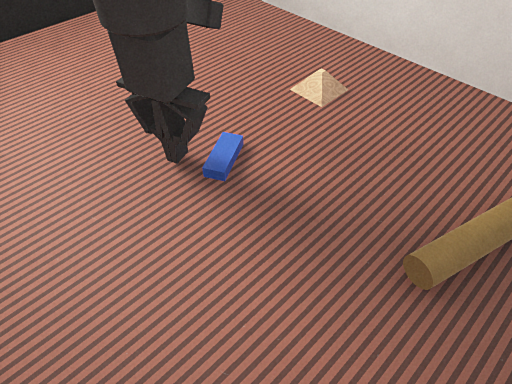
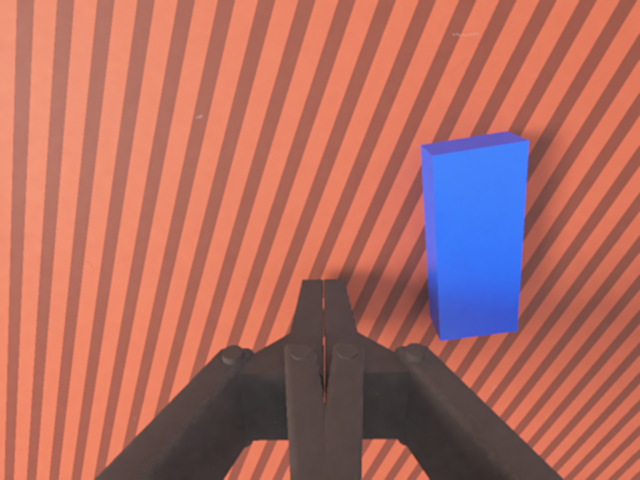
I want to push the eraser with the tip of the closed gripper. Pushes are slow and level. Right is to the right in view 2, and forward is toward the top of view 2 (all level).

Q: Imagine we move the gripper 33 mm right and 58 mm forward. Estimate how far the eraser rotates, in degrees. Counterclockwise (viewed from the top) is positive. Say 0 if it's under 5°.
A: -19
